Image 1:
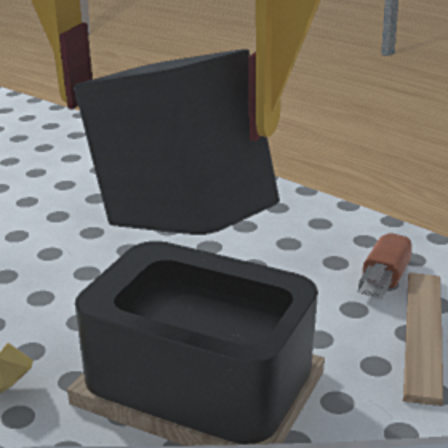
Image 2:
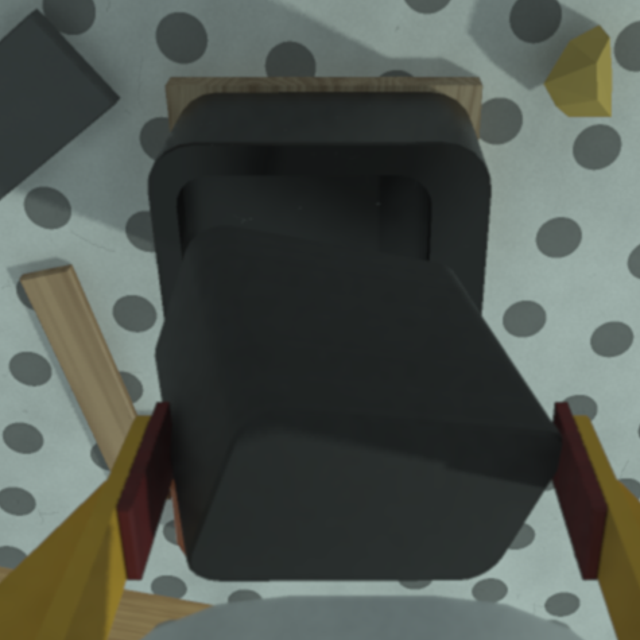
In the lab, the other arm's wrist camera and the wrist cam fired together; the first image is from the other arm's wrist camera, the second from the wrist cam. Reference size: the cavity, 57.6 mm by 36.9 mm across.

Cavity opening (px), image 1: (203, 298)
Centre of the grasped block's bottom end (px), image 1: (191, 213)
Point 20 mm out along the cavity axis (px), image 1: (202, 249)
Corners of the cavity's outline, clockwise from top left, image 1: (105, 305), (157, 256), (299, 291), (259, 349)
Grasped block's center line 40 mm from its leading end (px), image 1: (163, 92)
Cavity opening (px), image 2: (305, 249)
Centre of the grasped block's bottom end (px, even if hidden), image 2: (309, 317)
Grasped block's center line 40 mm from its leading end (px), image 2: (369, 467)
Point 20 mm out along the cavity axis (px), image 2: (300, 293)
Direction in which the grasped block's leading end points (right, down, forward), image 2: [-0.28, -0.55, 0.79]
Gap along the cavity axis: 34.4 mm
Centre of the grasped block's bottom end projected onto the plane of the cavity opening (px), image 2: (316, 238)
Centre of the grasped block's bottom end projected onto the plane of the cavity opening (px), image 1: (192, 301)
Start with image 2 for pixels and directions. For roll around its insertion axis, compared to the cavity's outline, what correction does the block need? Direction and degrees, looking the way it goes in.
Counterclockwise 20.6°
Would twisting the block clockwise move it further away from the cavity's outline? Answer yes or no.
Yes
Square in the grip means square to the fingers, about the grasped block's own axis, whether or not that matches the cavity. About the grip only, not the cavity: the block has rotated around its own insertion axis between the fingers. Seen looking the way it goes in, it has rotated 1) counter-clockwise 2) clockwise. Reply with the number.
2
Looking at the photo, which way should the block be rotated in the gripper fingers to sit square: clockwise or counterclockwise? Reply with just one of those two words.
counterclockwise
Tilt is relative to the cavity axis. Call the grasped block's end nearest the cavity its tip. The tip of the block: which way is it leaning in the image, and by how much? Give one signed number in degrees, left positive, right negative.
16.9°
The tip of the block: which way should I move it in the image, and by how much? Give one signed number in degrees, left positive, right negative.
-16.9°
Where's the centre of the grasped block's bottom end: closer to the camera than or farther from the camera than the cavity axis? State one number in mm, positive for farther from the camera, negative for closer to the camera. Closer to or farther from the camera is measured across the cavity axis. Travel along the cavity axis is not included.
-3.2
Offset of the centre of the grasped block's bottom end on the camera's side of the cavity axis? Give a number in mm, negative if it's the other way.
3.2
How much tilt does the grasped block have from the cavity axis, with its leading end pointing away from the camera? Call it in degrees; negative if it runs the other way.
-4.3
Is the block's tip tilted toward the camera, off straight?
Yes.
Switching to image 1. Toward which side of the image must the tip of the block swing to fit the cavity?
Left
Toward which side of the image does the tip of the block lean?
Right
